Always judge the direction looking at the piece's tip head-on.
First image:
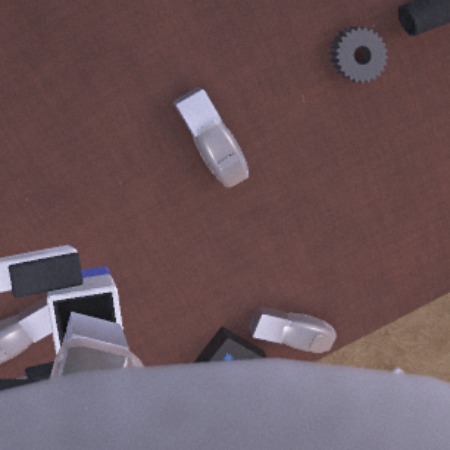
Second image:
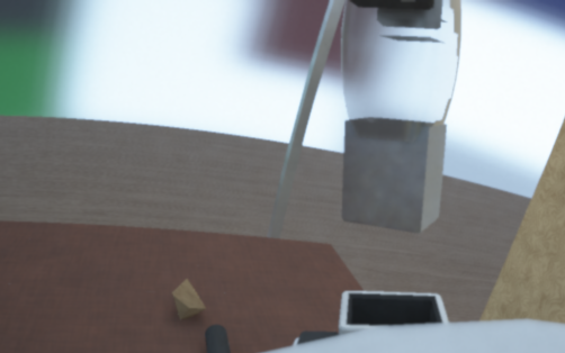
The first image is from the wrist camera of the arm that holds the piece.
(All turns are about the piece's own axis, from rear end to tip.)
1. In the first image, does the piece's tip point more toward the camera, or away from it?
away
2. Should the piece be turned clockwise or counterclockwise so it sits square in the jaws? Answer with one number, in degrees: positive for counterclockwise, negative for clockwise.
-14
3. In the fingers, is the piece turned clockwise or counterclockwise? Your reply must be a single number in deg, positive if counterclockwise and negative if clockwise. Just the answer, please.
14
